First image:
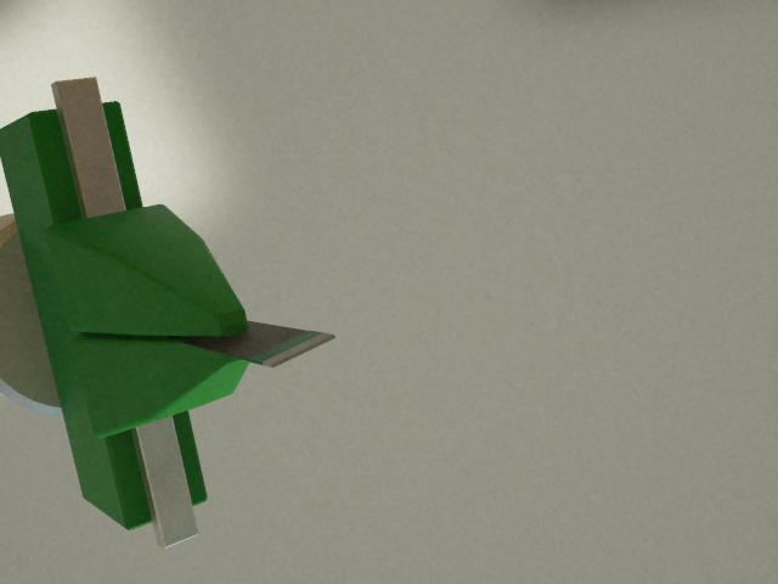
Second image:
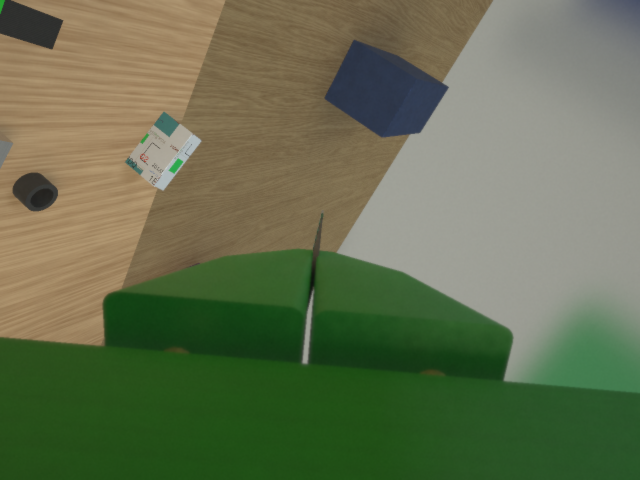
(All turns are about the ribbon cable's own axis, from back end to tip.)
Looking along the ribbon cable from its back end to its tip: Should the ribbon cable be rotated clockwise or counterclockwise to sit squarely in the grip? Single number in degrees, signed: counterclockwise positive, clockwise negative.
8

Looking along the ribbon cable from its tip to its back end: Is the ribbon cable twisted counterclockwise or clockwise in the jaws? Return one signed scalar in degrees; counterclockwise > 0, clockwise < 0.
8
